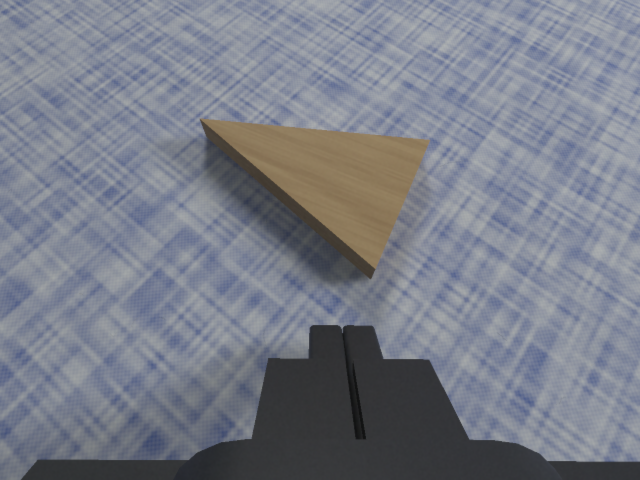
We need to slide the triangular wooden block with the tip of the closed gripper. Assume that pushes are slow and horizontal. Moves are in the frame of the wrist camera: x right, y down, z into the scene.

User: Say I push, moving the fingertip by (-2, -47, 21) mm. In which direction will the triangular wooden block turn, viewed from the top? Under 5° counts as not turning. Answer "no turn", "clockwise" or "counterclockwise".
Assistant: counterclockwise

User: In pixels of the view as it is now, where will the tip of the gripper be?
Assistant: (333, 211)
